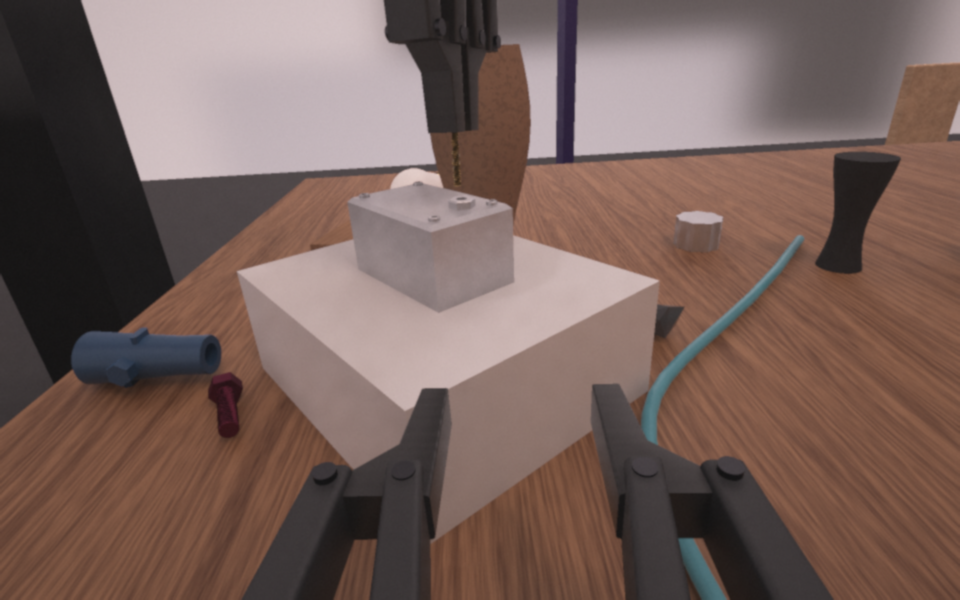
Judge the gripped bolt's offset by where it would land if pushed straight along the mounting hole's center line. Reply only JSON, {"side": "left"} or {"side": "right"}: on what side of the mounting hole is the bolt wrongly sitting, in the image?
{"side": "left"}
